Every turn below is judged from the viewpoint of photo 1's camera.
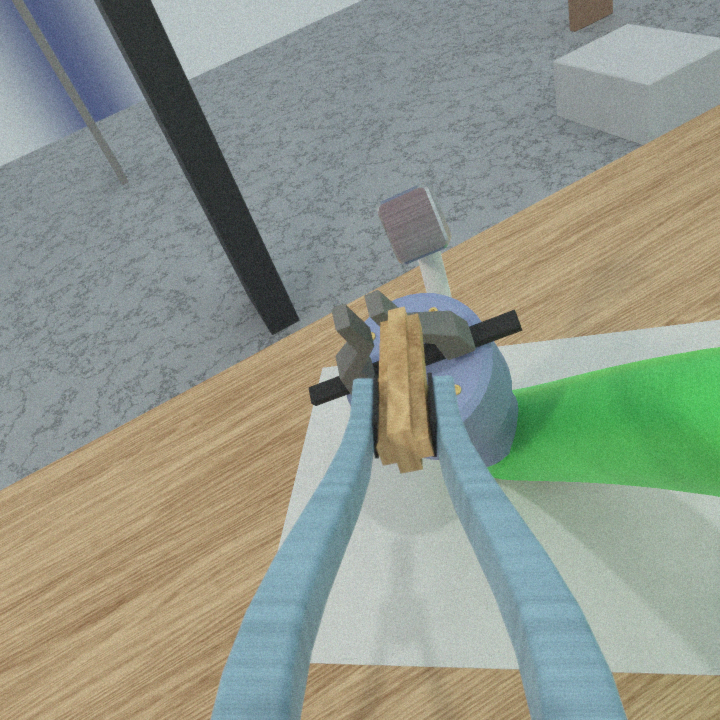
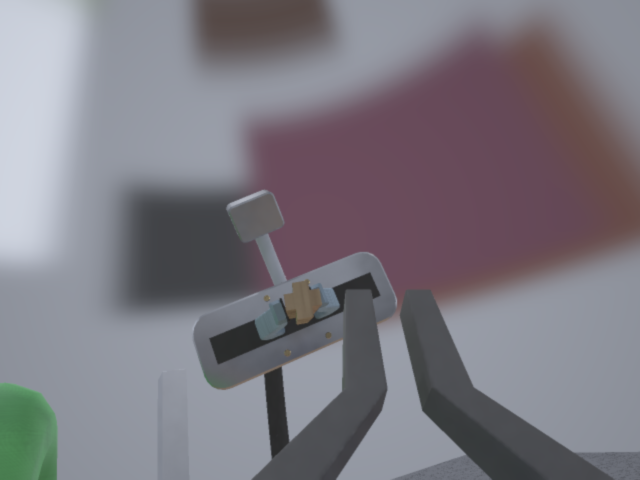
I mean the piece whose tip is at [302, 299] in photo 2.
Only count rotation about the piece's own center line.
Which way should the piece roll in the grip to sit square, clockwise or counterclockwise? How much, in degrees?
Clockwise, 13°

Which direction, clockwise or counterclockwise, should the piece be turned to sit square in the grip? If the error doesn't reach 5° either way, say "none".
Clockwise

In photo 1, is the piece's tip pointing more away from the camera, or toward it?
Away
